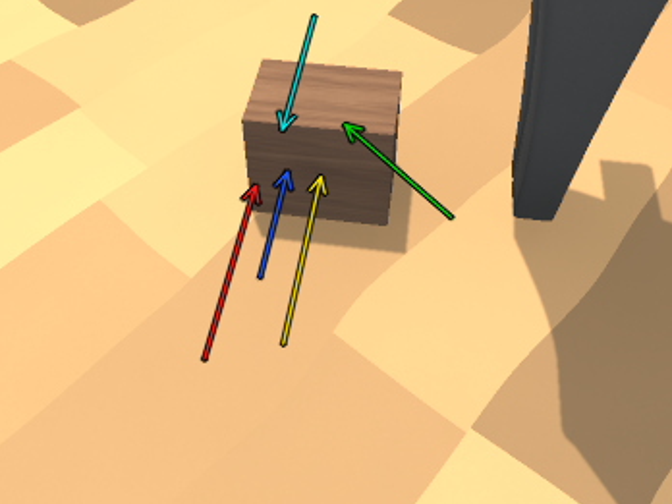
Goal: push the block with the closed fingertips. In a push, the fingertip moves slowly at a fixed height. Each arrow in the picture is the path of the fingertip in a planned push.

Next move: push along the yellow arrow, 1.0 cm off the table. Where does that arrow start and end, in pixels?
From (283, 344) to (320, 177)

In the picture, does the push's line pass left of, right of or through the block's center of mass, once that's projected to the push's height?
Through it

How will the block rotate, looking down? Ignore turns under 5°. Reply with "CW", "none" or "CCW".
none
